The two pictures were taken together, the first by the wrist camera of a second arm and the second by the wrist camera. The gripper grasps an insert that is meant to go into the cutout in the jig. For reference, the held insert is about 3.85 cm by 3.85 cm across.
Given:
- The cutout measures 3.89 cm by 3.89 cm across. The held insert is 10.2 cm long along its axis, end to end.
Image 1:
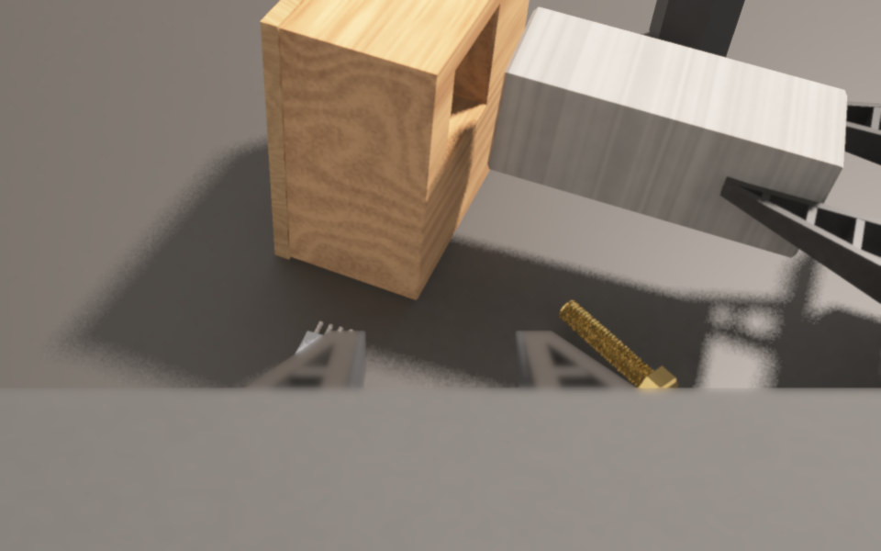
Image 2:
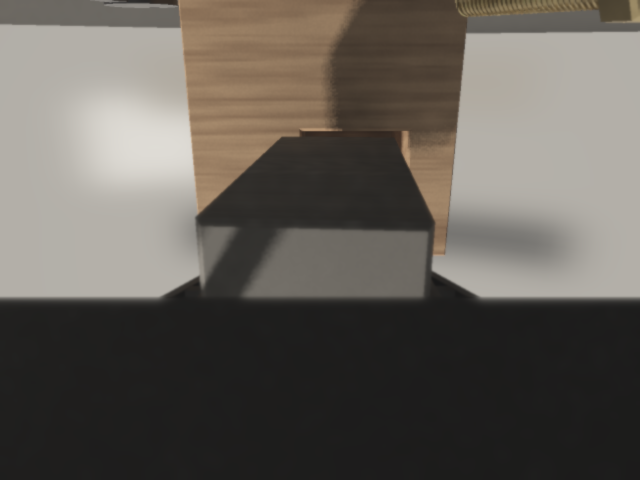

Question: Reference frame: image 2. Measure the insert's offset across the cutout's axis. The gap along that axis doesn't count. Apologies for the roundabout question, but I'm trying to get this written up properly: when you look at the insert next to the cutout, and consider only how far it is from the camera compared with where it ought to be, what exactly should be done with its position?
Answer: Move it farther from the camera
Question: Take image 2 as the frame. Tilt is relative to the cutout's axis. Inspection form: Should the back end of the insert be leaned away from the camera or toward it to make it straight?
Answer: The back end should be leaned 3° away from the camera.
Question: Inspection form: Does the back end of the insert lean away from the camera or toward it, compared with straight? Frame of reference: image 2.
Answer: The back end leans 3° toward the camera.
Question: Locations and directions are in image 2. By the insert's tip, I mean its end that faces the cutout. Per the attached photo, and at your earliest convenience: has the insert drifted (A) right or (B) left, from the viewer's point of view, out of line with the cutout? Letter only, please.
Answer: B
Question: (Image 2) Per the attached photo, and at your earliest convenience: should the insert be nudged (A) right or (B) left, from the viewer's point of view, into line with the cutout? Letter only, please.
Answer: A
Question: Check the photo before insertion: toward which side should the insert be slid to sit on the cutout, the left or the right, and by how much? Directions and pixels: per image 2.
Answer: The right, 7 mm
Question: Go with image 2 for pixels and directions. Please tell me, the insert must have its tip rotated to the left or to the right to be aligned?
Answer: To the left.
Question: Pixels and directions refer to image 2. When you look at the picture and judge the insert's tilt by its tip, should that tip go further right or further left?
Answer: The tip should go further left.
